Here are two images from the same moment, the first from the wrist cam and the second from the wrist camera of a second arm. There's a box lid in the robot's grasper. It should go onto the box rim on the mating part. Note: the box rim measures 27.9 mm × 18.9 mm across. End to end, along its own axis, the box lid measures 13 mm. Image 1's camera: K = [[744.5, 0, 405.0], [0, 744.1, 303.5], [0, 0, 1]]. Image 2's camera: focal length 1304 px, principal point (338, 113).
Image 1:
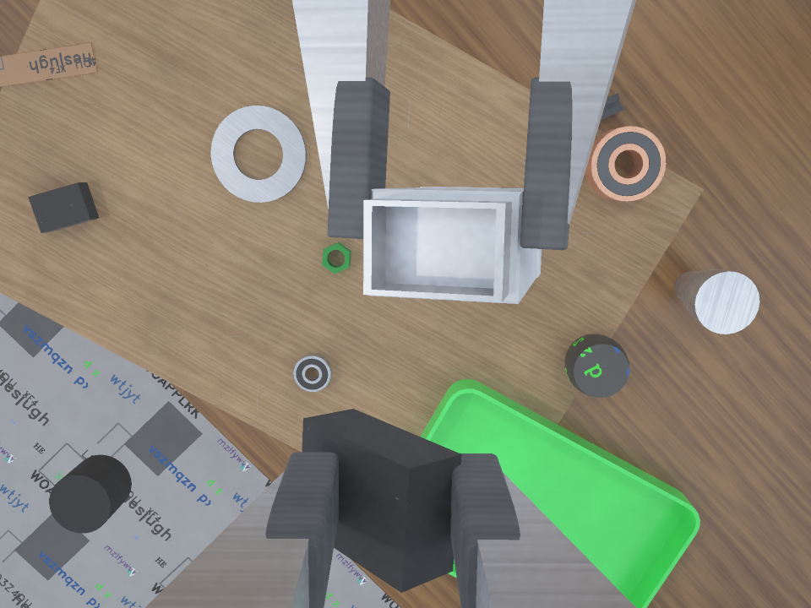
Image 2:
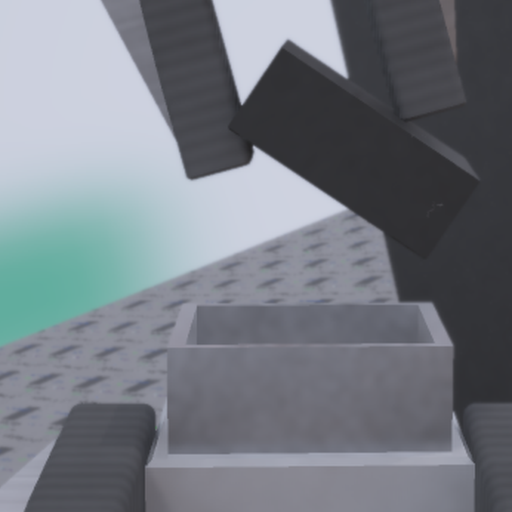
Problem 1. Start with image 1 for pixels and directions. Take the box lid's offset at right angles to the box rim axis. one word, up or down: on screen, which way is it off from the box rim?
down
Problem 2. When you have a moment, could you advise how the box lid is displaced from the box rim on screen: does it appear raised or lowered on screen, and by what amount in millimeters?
Lowered, 44.7 mm
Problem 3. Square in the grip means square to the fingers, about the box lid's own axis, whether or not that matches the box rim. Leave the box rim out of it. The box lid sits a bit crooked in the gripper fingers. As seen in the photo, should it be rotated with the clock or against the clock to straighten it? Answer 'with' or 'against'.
against
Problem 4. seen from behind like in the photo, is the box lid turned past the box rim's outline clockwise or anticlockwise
clockwise
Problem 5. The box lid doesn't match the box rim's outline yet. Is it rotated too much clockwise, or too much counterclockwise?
It's rotated too much clockwise.
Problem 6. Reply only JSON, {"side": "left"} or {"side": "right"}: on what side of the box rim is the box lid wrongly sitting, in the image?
{"side": "left"}
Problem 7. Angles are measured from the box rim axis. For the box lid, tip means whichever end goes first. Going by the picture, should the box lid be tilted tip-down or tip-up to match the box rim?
tip-up
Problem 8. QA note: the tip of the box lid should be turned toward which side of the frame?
Left
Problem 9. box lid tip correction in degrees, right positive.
-34
